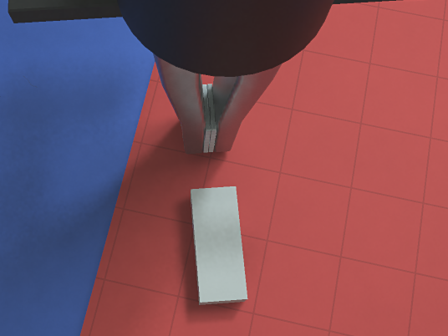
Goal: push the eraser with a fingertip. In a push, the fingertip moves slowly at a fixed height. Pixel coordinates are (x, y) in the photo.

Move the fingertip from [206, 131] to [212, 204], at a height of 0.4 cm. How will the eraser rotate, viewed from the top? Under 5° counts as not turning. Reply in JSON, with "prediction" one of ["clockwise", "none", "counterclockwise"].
{"prediction": "none"}

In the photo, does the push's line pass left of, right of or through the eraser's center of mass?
Through it

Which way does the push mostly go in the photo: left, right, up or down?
down
